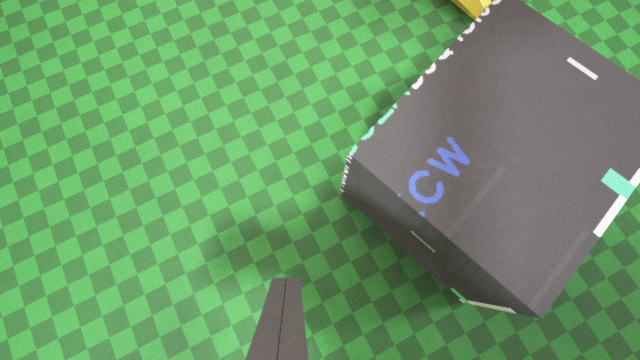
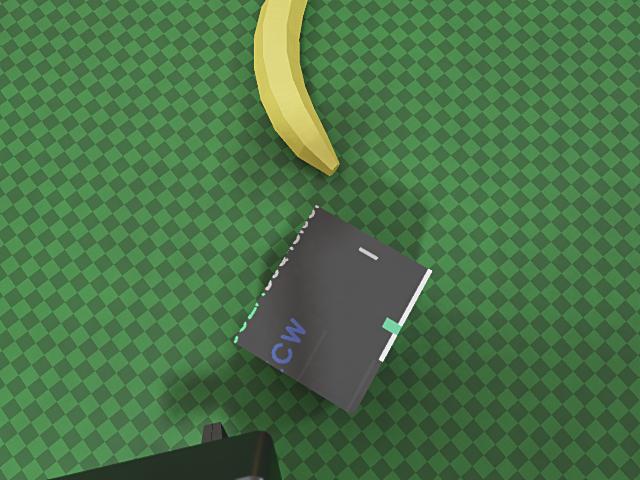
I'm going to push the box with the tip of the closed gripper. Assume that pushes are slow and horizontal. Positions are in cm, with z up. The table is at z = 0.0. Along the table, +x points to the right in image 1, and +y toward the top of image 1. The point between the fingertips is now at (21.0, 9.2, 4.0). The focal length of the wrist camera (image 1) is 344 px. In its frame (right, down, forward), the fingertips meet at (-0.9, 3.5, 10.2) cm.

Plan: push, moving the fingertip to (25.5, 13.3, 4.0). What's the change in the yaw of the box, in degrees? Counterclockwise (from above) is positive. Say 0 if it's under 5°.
-10

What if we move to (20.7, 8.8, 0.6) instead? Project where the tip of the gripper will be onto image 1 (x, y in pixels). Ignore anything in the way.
(287, 300)

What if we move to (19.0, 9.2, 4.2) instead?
(218, 295)
